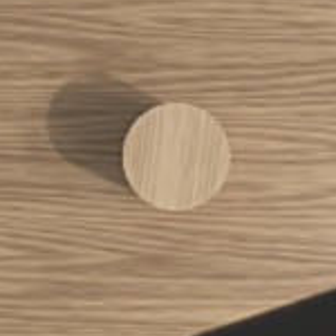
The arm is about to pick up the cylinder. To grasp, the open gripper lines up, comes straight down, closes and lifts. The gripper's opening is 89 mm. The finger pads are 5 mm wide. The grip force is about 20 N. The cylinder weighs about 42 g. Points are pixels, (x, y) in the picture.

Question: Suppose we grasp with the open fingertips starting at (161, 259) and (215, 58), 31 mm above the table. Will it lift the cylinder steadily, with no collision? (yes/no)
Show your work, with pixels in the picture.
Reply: Way in: clear.
The fingers overlap it by 15 mm from their tips.
Width at the pads: 42 mm
Once gripped, the pads press on it about 10° from head-on.
Weight: about 42 g
Center of mass: (173, 157), 6 mm horizontally from the middle of where it's gripped
The pads can hold that.
Answer: yes
